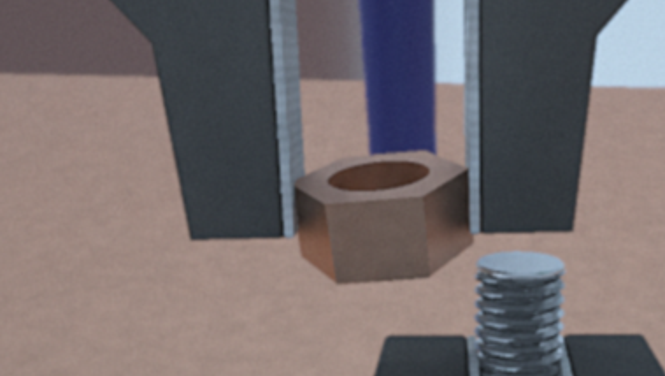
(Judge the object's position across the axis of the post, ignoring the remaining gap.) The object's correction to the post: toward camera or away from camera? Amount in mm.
Away from camera, 2 mm.
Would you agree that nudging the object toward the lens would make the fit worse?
Yes
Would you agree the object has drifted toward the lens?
Yes
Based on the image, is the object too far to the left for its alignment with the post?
Yes
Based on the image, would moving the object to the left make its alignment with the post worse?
Yes
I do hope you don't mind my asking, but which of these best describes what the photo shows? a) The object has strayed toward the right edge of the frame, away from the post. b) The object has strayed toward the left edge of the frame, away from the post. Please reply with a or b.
b
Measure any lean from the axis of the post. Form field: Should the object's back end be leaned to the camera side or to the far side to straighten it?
The back end should be leaned 8° to the far side.
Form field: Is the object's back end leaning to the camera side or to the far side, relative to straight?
The back end leans 8° to the camera side.
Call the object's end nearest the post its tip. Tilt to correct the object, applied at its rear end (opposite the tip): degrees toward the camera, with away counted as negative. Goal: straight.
-8°
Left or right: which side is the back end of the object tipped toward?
Left
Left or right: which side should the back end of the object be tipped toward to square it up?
Right
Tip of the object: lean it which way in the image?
Left
